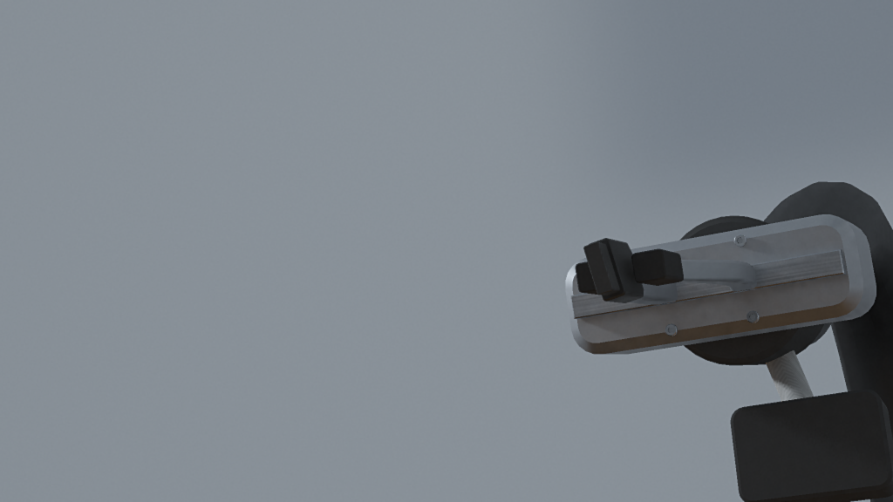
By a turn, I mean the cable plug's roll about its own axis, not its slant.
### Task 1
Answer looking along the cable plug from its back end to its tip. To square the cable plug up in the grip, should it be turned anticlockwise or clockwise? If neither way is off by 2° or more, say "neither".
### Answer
Anticlockwise

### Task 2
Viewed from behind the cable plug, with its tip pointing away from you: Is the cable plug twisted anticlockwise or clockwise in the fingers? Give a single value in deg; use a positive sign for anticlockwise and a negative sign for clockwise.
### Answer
-9

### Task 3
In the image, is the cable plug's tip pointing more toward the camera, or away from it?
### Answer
Toward

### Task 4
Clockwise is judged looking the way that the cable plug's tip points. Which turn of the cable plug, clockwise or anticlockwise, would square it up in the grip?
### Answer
Anticlockwise
